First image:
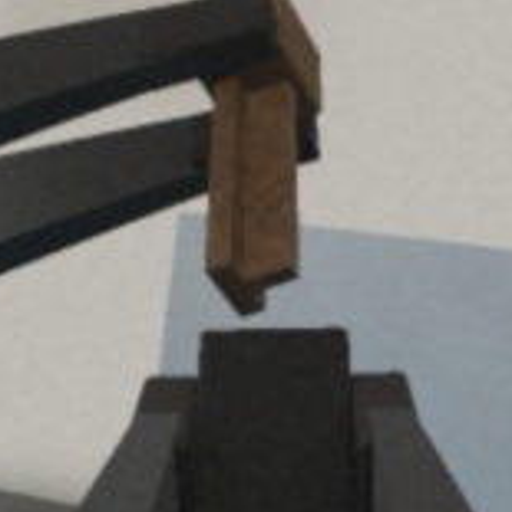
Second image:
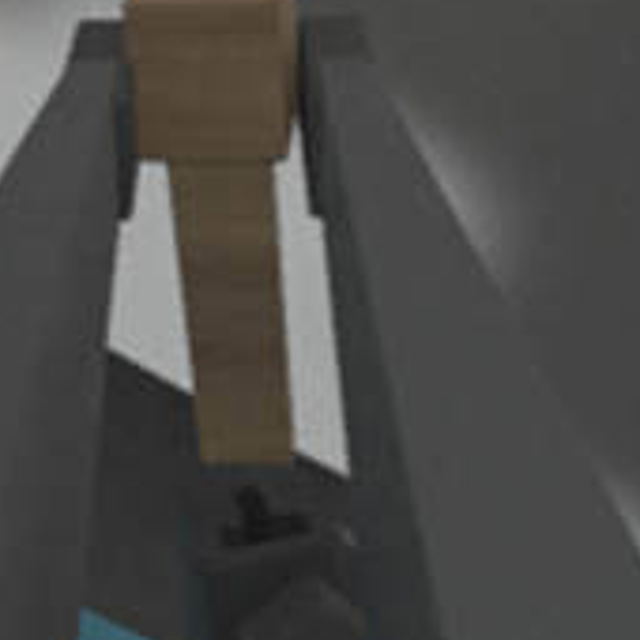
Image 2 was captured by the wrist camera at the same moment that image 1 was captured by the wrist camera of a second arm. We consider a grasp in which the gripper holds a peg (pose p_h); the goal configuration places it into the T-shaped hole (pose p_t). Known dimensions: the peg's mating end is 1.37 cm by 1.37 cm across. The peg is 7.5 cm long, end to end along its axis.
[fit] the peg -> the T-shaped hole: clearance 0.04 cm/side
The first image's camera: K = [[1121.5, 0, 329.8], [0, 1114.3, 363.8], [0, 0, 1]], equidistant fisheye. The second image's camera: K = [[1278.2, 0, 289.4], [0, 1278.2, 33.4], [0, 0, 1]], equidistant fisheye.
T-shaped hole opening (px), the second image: (255, 512)
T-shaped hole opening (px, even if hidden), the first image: (275, 370)
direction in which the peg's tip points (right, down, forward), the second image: [0.06, 0.93, 0.36]
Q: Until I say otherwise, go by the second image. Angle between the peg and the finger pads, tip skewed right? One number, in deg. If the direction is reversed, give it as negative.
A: 3.5
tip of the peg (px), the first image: (258, 285)
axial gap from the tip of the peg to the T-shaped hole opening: 18 mm
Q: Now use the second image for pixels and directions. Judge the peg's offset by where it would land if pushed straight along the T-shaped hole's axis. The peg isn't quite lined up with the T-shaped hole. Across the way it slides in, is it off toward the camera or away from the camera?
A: toward
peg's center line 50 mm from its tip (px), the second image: (225, 145)
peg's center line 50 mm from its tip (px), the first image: (260, 103)
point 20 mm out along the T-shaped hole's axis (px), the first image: (274, 274)
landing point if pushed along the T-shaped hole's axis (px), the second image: (254, 524)
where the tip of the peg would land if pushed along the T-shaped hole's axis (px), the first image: (258, 374)
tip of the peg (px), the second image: (252, 436)
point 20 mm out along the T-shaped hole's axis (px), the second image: (253, 416)
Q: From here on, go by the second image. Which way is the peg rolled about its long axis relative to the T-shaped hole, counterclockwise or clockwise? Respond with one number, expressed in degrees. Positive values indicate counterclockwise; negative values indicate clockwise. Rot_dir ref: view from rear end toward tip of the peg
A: -24.2
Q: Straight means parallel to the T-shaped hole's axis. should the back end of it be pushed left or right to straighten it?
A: right
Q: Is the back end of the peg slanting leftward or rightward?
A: It slants leftward.
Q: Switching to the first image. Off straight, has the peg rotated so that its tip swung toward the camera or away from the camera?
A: Toward the camera
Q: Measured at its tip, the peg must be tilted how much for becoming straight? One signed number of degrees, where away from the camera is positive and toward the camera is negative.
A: +3.5°
